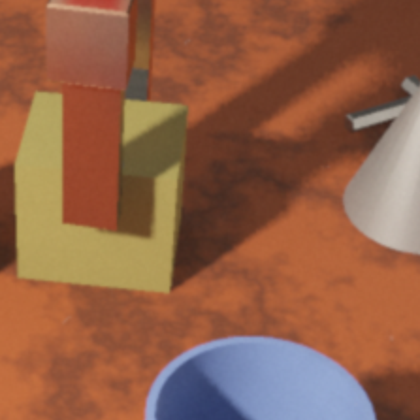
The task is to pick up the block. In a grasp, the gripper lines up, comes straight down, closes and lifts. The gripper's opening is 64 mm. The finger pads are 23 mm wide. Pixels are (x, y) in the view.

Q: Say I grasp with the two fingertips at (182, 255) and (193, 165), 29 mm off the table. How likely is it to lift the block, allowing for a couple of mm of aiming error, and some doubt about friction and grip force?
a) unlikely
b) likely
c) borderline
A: b
